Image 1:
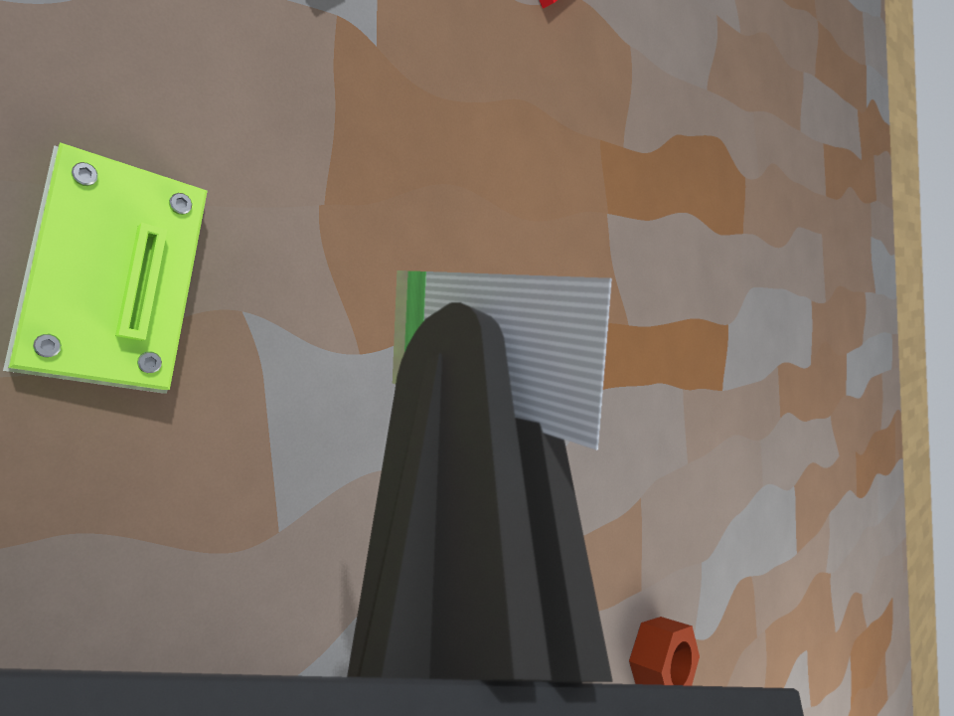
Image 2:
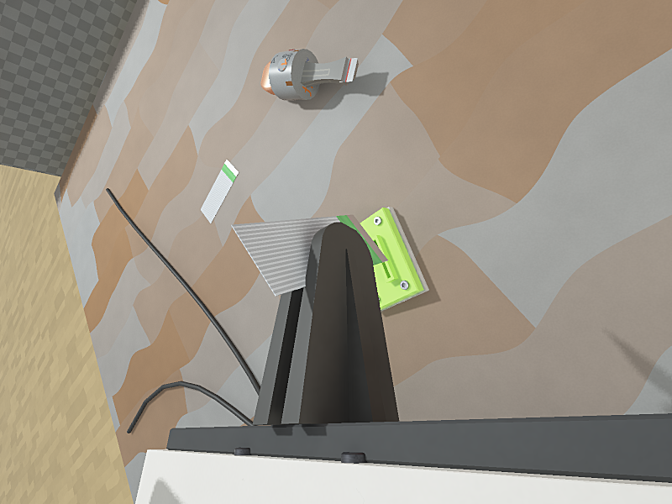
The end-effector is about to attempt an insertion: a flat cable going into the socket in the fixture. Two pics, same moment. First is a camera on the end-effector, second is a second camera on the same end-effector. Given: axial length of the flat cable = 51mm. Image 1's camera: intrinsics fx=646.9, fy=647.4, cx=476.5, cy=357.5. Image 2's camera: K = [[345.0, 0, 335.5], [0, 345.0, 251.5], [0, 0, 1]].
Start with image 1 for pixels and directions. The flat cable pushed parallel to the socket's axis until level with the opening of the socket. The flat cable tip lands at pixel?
[280, 343]
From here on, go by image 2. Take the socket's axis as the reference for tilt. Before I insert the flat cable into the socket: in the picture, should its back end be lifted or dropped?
Lifted
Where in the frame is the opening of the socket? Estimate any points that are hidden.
[381, 258]
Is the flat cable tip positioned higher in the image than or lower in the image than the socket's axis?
higher
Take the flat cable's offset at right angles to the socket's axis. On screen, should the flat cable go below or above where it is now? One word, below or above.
below
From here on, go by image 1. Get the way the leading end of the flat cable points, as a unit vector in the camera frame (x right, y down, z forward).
[-0.59, -0.13, 0.80]
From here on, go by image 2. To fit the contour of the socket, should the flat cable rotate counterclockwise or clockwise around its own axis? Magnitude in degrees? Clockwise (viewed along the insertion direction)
clockwise, 12 degrees
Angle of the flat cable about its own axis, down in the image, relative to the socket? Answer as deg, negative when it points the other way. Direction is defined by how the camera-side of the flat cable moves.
-12
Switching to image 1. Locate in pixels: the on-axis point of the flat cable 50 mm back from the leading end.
[596, 364]
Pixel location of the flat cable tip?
[395, 327]
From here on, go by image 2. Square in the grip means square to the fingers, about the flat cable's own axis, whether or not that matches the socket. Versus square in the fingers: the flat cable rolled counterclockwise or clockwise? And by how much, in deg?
counterclockwise, 19 degrees
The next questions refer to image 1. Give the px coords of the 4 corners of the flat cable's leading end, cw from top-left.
[396, 272], [398, 273], [394, 380], [392, 380]
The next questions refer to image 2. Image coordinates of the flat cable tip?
[369, 237]
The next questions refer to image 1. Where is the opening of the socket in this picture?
[143, 280]
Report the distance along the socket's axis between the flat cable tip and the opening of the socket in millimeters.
56.2 mm
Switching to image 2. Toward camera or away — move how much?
32.6 mm away from the camera.
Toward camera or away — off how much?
32.6 mm toward the camera.
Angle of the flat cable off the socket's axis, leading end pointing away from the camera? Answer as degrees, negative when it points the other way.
5
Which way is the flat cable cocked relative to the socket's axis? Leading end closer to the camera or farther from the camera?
farther
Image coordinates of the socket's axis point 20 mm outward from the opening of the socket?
[358, 258]
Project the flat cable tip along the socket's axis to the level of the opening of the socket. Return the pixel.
[440, 243]
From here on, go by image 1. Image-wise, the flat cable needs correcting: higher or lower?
Higher
